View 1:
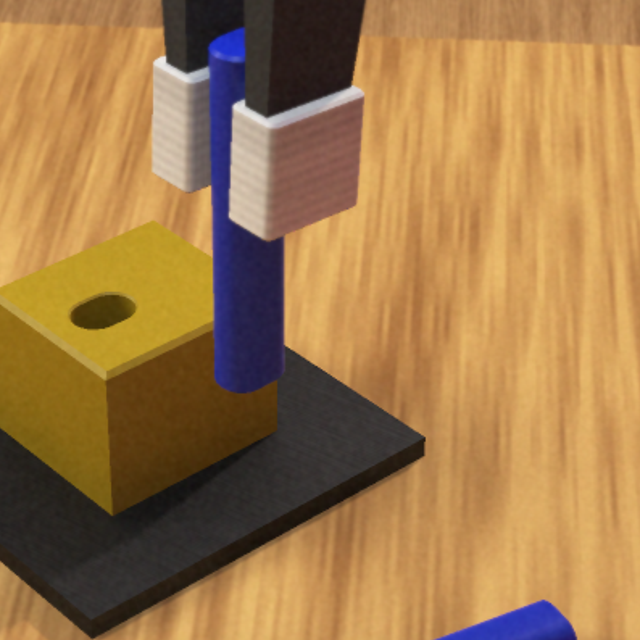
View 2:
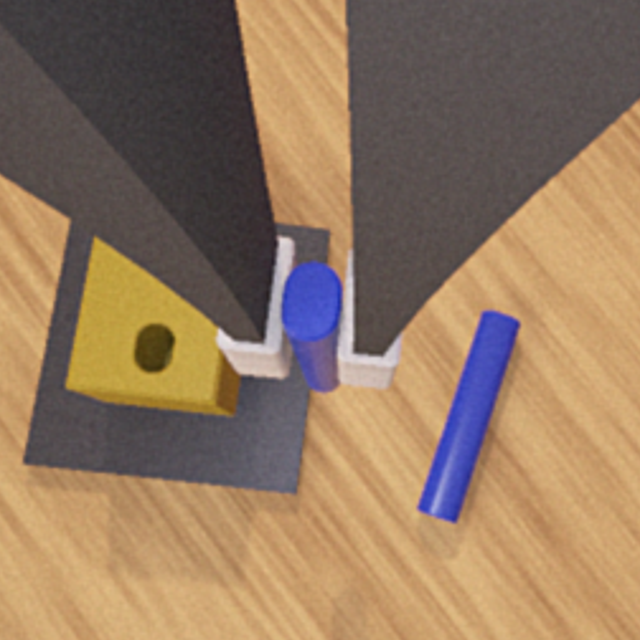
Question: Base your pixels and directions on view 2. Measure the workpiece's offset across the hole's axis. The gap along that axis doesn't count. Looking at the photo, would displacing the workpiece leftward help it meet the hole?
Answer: Yes
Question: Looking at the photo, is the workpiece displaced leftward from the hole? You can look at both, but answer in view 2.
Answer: No
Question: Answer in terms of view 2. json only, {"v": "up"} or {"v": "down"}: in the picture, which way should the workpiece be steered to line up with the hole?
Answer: {"v": "up"}
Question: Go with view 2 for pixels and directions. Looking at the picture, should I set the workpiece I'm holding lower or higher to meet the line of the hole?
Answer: higher
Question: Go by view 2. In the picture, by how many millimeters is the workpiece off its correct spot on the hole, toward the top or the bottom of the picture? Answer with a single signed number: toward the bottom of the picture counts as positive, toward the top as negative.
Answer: +5.4 mm
